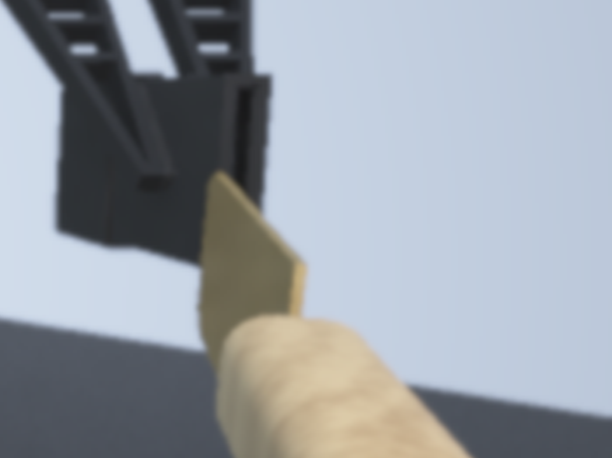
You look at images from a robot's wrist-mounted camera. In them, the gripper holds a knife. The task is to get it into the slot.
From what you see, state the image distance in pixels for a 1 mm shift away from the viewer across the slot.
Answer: 6.3
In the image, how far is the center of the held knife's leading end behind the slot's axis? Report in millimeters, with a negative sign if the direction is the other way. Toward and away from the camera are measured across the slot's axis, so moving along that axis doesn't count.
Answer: -4
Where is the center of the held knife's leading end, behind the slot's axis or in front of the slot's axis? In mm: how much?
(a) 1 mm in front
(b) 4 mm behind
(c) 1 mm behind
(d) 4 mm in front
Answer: d
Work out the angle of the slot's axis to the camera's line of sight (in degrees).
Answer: 25
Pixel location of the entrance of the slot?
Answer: (242, 174)
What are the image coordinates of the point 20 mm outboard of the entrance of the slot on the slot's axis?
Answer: (308, 182)
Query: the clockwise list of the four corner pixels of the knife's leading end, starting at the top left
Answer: (208, 183), (213, 183), (200, 306), (196, 306)
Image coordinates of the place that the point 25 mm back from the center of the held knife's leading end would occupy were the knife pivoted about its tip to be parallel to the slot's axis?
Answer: (284, 265)
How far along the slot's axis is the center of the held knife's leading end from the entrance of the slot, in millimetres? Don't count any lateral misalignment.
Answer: 2 mm
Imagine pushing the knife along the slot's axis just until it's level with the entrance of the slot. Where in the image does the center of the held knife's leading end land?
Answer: (198, 244)
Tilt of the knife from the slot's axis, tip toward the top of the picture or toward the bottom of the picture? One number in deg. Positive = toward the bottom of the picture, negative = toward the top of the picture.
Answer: -9
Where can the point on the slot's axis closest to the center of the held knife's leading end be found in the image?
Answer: (249, 175)
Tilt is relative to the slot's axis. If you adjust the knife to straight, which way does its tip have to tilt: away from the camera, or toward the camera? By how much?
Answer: Toward the camera, 15 degrees
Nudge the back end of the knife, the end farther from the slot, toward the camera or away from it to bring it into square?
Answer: Away from it
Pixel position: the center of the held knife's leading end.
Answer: (204, 245)
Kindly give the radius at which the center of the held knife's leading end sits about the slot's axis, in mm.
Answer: 13
